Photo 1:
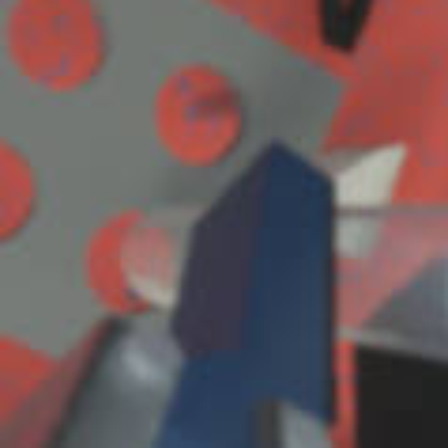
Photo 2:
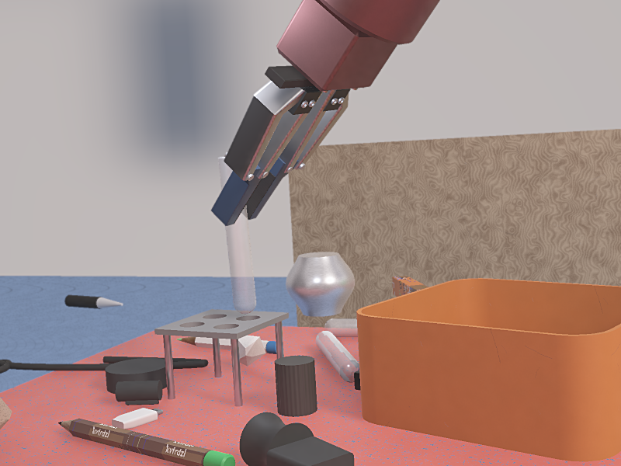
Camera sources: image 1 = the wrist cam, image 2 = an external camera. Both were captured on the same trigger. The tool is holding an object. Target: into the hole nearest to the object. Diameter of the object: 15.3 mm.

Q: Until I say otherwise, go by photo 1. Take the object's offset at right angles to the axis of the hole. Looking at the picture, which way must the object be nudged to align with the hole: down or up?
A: Down

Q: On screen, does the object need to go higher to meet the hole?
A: No

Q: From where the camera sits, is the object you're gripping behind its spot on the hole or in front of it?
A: Behind

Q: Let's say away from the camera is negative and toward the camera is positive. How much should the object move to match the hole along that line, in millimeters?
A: +2 mm

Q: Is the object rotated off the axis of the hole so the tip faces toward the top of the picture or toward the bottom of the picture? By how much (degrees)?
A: Down, 1 deg

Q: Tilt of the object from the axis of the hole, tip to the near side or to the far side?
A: Far side

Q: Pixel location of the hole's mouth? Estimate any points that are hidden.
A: (134, 263)

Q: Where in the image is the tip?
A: (156, 254)

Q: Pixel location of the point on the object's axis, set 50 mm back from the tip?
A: (277, 265)

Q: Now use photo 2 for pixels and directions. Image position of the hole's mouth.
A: (248, 318)

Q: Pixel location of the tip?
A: (245, 313)

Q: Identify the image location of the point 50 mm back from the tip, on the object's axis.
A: (238, 240)

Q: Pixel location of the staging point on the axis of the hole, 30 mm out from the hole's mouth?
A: (245, 274)

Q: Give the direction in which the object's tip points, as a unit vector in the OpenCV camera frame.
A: [0.09, 0.98, 0.15]

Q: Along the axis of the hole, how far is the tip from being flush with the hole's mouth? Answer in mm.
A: 3 mm

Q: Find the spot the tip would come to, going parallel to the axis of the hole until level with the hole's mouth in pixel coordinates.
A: (246, 317)

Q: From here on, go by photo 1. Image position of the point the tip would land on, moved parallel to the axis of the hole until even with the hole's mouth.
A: (150, 253)
